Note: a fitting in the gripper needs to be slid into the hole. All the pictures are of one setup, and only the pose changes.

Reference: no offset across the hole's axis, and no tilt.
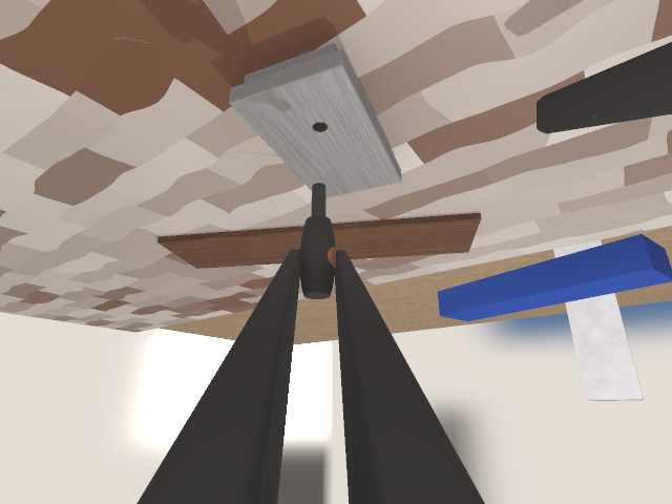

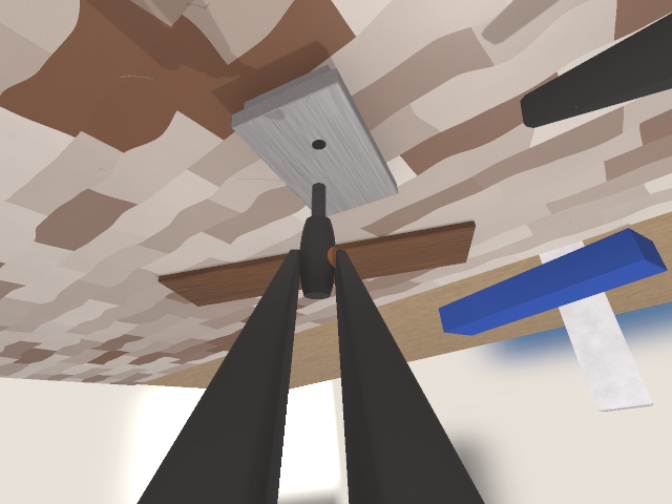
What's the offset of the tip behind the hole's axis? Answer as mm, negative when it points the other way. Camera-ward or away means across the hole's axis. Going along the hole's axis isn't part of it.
-5.8
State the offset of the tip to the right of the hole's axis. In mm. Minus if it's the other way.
-1.4
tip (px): [319, 186]
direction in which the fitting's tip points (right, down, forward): [0.00, -0.93, 0.37]

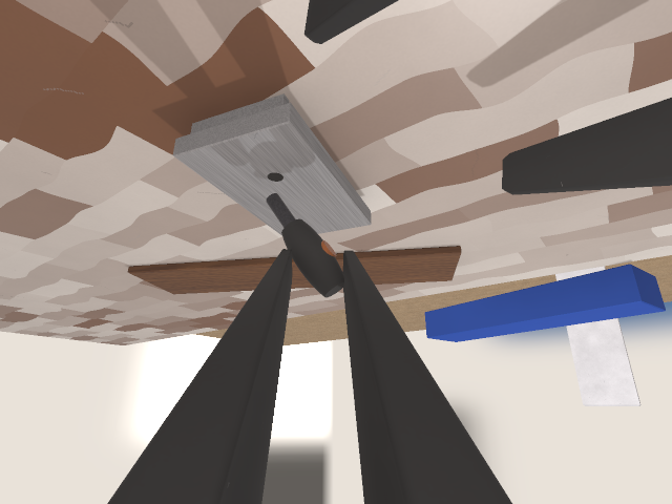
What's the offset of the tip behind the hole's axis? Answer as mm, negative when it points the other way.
1.6
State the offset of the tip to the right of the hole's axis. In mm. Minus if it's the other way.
-0.6
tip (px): [272, 197]
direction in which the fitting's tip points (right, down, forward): [-0.56, -0.77, 0.30]

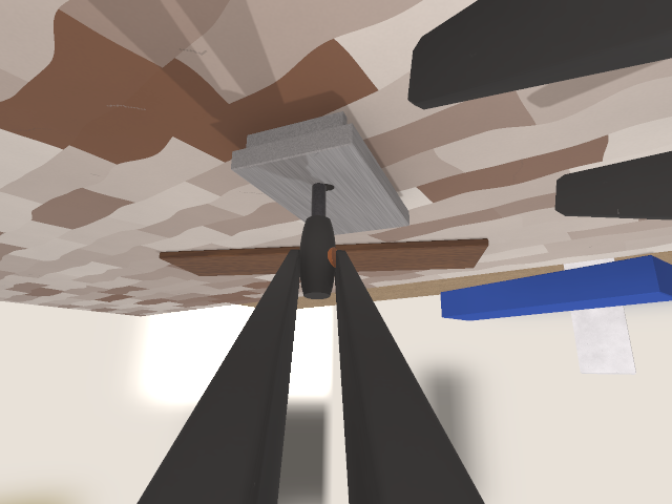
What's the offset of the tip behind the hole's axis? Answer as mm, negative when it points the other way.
-2.2
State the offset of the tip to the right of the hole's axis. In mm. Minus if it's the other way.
-2.5
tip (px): [319, 186]
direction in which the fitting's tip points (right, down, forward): [0.00, -0.93, 0.37]

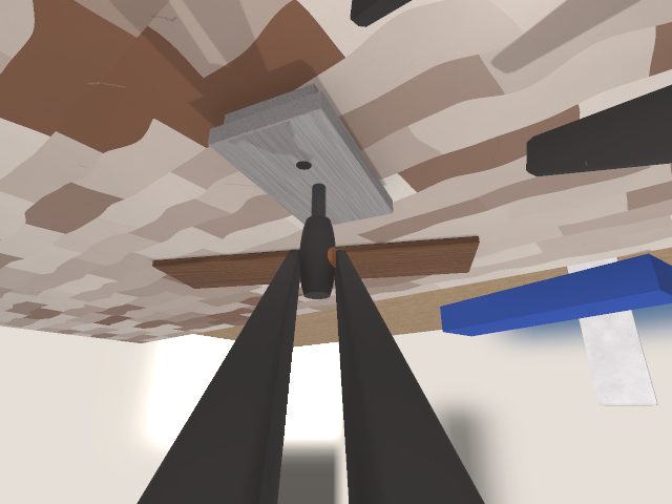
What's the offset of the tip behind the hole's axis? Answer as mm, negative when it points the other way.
-1.2
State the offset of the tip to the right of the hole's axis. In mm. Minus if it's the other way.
5.2
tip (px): [318, 186]
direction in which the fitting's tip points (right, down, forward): [0.00, -0.92, 0.38]

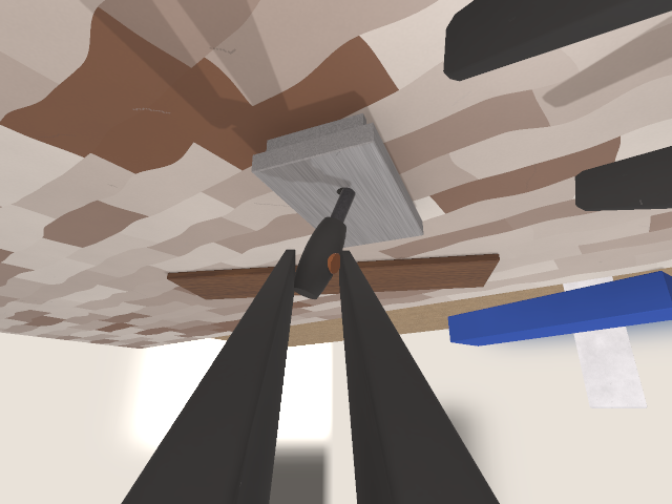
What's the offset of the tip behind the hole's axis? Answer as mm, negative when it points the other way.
-3.6
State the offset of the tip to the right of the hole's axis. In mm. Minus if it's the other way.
1.5
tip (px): [349, 191]
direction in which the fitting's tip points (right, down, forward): [0.36, -0.86, 0.35]
